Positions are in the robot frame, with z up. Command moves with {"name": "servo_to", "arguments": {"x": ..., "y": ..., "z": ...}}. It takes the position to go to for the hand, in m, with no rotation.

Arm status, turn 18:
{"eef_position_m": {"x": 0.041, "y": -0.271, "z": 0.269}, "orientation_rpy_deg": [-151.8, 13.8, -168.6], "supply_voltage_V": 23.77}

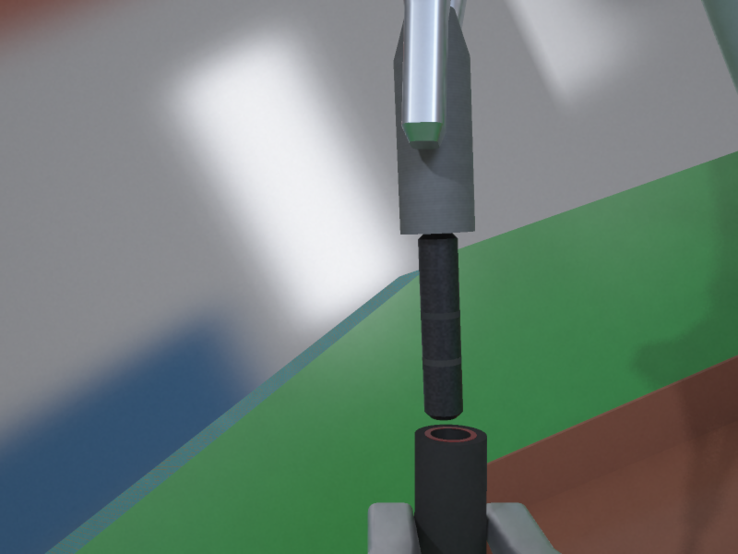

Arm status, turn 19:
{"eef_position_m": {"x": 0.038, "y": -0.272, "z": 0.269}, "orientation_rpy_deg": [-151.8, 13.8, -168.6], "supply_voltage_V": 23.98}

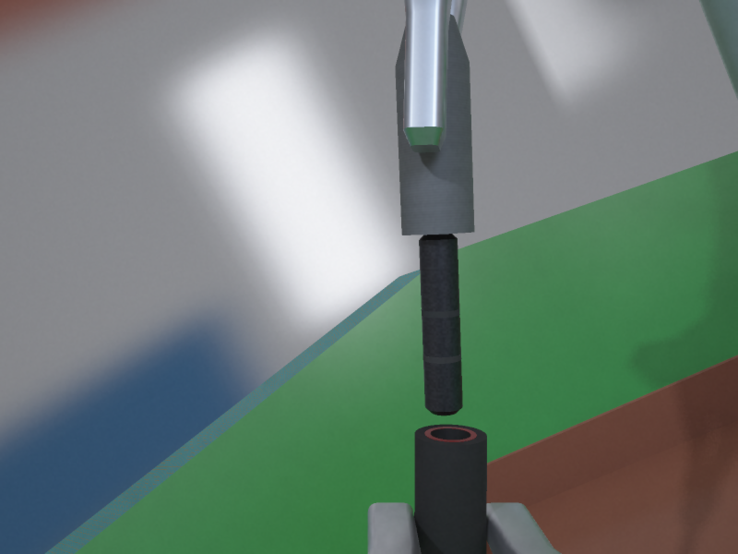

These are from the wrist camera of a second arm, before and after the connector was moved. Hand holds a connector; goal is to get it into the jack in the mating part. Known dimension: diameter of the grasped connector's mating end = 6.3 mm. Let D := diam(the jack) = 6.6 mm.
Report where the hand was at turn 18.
{"x": 0.041, "y": -0.271, "z": 0.269}
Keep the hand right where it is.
{"name": "servo_to", "arguments": {"x": 0.038, "y": -0.272, "z": 0.269}}
